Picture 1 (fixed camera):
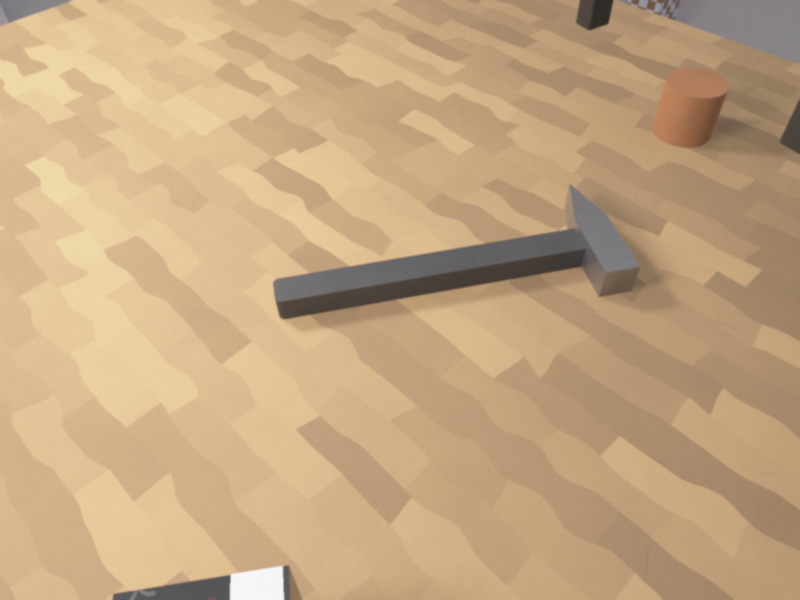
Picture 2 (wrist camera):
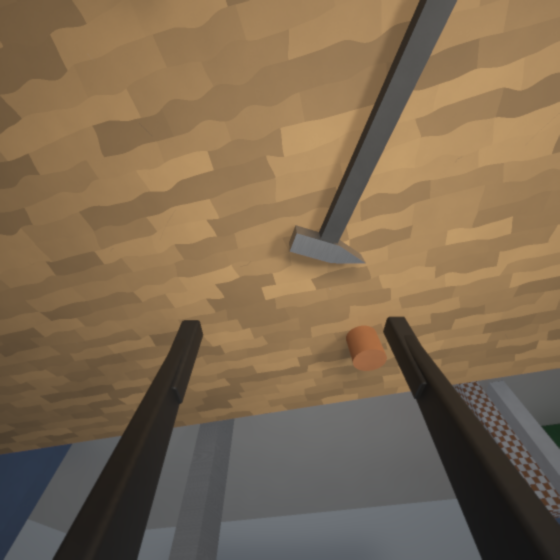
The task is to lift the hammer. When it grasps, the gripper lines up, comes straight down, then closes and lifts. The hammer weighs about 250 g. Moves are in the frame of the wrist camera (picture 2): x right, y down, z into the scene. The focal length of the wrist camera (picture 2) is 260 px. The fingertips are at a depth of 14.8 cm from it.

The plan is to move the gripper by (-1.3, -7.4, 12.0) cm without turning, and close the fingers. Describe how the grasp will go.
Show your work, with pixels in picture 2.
Open fingertips: (224, 234) and (325, 232)
Their height above the table: 0.8 cm
Way in: a finger hits the hammer at (327, 242).
Answer: A finger hits the hammer on the way in.

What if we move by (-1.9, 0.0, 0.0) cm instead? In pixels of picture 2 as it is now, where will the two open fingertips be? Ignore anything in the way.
(168, 327) and (350, 324)

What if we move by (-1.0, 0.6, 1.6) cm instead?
(193, 333) and (358, 330)

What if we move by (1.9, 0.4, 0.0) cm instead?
(235, 335) and (417, 331)

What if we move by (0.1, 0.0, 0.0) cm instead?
(204, 327) and (386, 324)

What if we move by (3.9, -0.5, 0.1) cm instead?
(271, 319) and (452, 316)

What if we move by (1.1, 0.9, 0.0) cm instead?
(222, 343) and (404, 340)

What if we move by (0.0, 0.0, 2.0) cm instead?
(211, 322) and (372, 319)

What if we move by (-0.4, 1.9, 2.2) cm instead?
(206, 351) and (364, 348)
